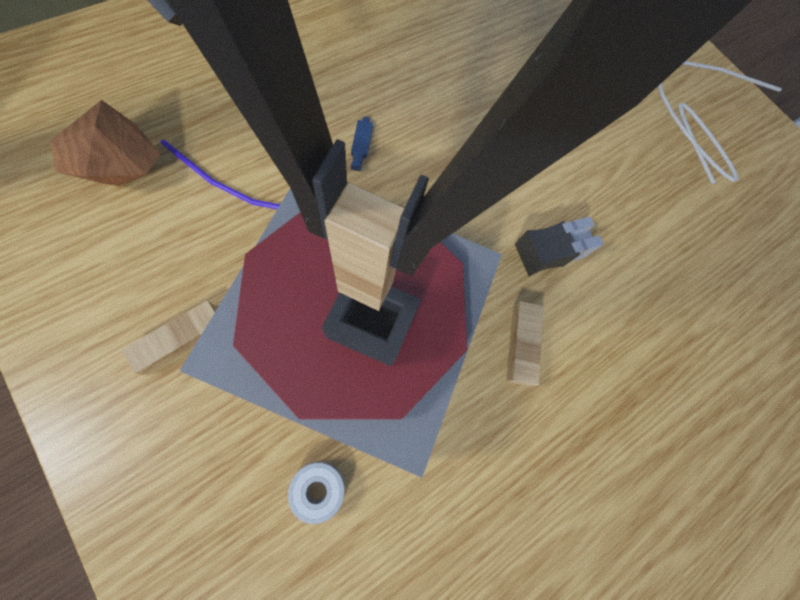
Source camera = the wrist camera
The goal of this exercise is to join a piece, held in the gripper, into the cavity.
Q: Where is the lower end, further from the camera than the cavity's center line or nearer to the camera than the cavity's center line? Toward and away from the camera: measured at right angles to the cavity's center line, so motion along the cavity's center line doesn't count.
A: further

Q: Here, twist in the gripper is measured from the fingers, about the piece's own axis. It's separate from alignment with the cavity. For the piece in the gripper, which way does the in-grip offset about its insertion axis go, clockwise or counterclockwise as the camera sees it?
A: clockwise

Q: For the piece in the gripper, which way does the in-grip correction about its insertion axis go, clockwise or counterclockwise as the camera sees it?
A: counterclockwise

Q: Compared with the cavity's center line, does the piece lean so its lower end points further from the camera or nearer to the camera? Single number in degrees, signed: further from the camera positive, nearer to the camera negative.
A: 0

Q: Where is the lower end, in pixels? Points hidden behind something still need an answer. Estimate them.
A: (365, 287)

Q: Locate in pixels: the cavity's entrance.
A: (372, 312)

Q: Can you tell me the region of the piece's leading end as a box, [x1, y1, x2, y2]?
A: [339, 266, 390, 309]

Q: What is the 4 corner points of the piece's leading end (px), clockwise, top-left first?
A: (353, 266), (390, 284), (378, 309), (339, 291)

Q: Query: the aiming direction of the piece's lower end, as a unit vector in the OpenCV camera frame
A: [-0.10, 0.29, 0.95]

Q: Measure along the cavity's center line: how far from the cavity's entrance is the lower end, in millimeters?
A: Can't tell exactly from nearly end-on: roughly 6 to 25 mm. A look from the side would settle it.

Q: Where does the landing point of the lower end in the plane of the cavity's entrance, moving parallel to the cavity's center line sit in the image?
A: (364, 300)
